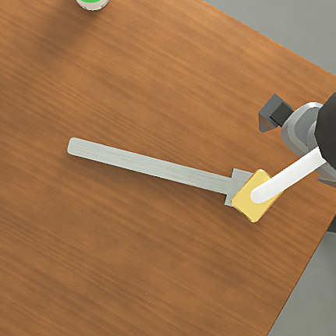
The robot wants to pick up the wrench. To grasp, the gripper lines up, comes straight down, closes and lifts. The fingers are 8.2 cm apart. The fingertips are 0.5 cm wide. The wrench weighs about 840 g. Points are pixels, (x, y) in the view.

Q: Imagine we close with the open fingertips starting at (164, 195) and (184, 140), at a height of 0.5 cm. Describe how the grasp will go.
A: It's held firmly, and lifts cleanly.
